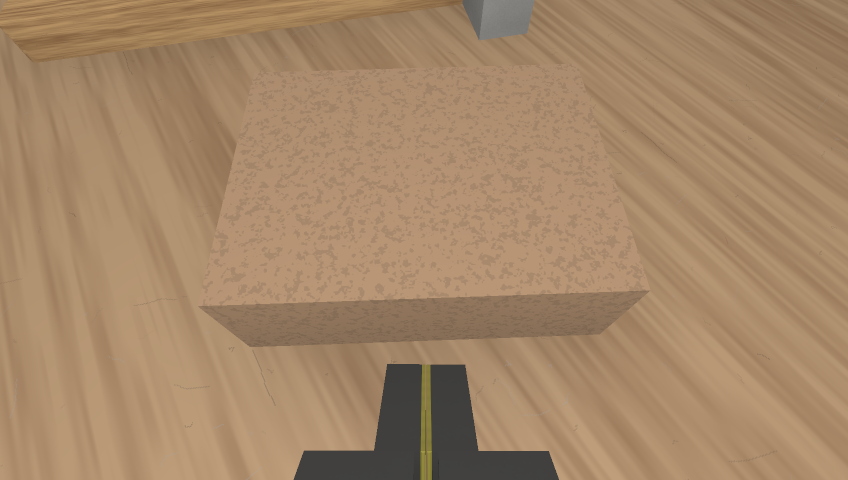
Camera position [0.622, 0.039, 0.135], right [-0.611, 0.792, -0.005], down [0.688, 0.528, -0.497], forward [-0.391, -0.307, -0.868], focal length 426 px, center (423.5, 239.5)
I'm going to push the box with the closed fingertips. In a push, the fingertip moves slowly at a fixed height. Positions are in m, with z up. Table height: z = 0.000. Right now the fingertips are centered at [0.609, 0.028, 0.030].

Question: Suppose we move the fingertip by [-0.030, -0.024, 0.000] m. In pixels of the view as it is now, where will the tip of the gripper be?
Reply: [423, 250]

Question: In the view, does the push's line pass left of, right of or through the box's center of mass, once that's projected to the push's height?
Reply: Through it

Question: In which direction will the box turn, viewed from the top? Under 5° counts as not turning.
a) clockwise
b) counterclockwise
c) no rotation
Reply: c
